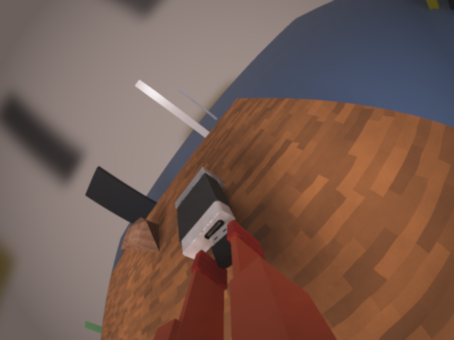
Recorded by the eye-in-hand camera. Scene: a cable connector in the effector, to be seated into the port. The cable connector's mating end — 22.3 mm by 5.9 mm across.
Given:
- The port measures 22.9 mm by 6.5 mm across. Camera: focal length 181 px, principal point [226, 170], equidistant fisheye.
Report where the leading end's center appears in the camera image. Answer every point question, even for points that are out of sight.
[220, 231]
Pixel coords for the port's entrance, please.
[214, 229]
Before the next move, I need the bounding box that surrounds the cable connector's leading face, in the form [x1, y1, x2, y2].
[210, 221, 231, 240]
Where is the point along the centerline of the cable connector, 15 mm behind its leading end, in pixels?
[226, 243]
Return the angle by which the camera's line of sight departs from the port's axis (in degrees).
41
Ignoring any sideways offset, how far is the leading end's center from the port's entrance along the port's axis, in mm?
11.9 mm
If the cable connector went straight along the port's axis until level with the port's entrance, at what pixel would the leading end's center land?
[217, 222]
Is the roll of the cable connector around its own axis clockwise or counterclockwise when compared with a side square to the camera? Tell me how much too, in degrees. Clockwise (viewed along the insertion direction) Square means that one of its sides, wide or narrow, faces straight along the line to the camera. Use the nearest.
26° counterclockwise
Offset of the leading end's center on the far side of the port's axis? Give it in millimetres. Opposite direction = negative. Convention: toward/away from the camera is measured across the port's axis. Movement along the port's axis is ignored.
-6.6
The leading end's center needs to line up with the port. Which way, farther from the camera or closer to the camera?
farther
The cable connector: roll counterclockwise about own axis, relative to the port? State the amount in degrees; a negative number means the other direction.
-7
